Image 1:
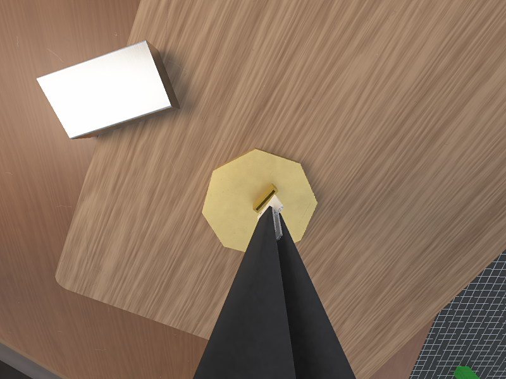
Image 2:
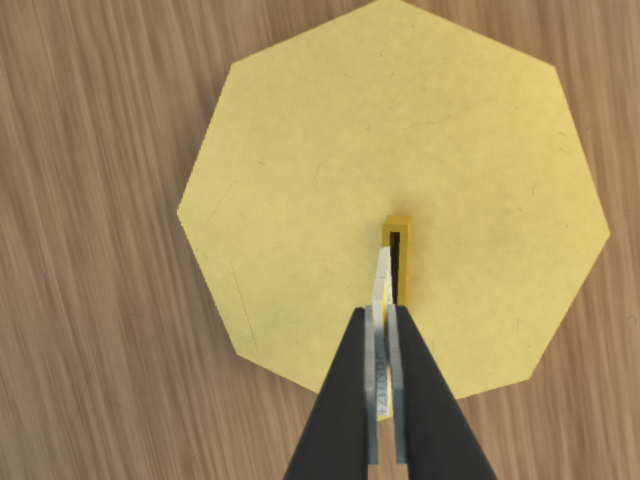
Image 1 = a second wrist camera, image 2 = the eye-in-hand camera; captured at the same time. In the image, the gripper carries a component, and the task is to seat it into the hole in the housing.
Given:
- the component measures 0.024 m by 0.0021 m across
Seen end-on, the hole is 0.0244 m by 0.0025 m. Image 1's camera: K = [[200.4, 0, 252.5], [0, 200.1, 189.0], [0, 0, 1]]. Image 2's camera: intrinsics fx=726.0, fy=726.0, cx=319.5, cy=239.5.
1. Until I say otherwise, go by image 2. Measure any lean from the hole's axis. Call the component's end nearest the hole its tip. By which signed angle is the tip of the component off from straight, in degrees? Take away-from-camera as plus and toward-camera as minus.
-4°
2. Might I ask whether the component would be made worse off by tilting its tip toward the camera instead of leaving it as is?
Yes
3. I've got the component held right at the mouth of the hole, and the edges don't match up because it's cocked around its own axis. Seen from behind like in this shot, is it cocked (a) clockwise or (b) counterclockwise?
b
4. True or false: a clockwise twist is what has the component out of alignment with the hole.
False
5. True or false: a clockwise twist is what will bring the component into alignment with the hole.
True
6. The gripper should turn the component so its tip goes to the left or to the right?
So the tip goes to the right.
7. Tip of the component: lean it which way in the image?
Right
